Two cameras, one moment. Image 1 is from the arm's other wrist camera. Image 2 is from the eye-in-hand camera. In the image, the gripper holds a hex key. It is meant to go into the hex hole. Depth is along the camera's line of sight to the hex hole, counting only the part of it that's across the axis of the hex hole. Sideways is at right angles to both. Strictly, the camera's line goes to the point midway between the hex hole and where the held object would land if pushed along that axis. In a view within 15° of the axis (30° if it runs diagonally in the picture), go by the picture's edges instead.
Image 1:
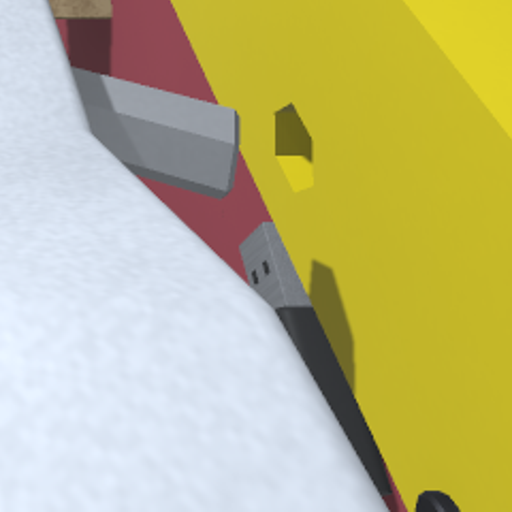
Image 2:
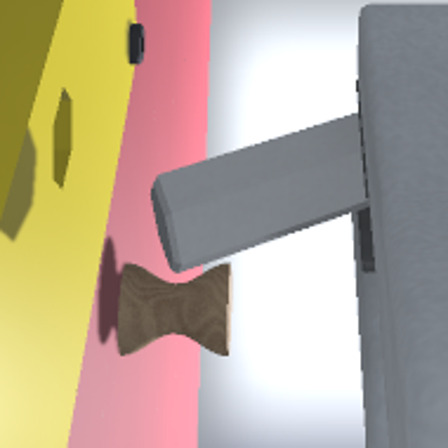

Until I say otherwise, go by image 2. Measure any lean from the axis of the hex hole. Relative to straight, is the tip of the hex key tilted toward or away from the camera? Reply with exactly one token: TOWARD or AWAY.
TOWARD

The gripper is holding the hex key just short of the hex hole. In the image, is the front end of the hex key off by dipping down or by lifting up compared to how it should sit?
down

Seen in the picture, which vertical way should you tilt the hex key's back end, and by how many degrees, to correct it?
Down, 17°

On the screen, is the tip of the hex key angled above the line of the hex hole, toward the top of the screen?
No

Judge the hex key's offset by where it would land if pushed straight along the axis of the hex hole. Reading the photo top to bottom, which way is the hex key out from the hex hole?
Toward the bottom

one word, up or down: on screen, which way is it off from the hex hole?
down
